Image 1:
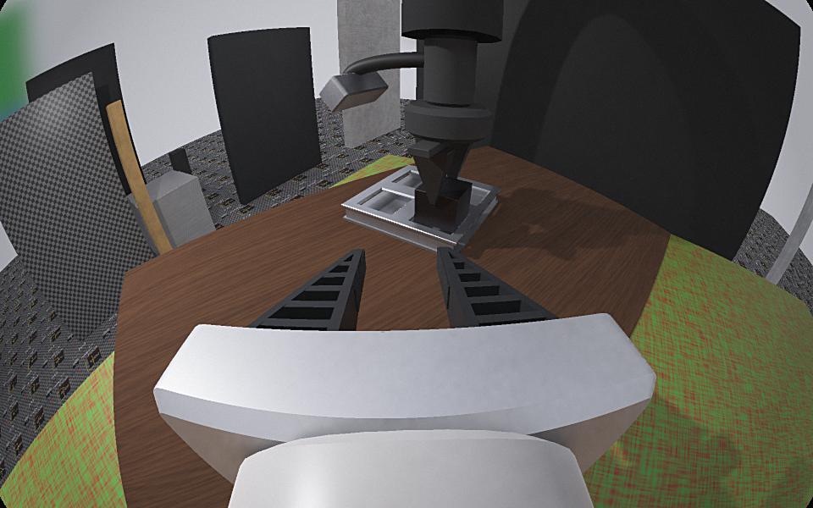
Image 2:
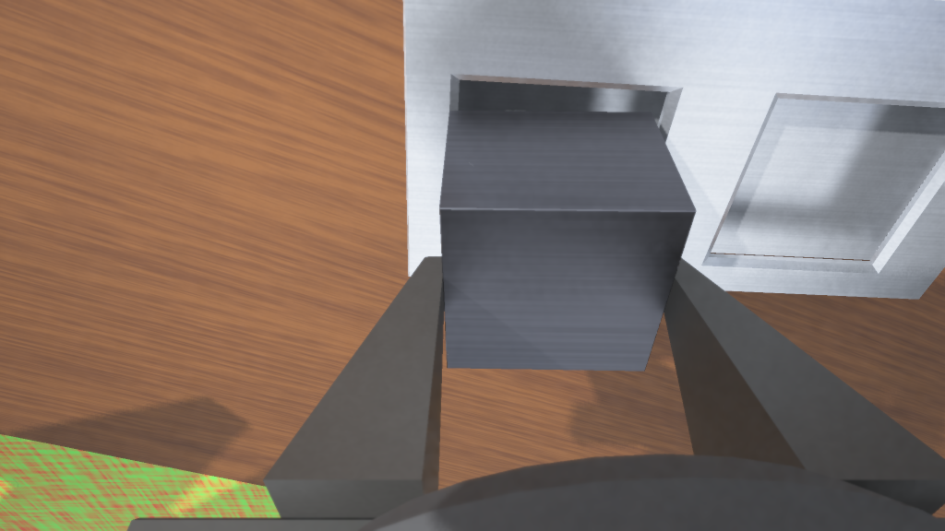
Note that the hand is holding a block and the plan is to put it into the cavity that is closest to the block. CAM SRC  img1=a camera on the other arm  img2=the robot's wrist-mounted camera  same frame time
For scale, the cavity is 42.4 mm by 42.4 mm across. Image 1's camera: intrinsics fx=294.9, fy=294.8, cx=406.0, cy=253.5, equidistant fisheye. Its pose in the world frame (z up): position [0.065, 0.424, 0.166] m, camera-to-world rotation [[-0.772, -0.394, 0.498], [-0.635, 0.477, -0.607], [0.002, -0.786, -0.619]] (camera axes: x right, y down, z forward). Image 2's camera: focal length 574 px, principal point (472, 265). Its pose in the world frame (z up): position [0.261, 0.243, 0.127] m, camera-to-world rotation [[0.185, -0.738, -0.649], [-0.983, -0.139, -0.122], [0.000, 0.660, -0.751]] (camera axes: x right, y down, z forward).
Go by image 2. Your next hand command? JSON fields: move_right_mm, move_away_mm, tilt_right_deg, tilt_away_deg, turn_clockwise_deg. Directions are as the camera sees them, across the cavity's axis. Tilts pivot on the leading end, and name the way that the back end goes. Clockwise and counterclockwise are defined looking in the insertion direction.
{"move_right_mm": 2.4, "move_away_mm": -2.2, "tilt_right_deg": 1, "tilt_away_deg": 0, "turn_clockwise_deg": 3}
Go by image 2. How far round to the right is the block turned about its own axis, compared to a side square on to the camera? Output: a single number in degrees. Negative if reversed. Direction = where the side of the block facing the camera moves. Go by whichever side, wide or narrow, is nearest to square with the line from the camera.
10.4
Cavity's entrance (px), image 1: (440, 216)
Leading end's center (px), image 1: (442, 216)
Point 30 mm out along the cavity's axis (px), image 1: (442, 189)
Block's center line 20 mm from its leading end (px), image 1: (443, 198)
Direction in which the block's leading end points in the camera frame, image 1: [0.00, 0.77, 0.63]
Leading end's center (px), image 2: (541, 194)
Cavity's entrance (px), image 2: (550, 179)
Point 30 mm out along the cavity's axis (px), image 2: (567, 269)
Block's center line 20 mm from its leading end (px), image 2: (549, 252)
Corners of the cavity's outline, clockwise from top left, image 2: (459, 82), (672, 95), (622, 256), (451, 248)
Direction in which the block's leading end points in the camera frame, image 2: [0.02, -0.67, 0.75]
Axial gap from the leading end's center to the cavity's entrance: 1.8 mm
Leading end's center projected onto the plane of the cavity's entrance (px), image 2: (541, 189)
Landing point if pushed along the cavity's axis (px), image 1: (442, 218)
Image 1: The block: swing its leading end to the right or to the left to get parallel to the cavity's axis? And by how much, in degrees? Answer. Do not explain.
0.0°
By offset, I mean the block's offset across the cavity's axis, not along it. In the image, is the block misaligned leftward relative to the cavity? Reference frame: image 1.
No
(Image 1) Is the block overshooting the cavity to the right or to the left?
right
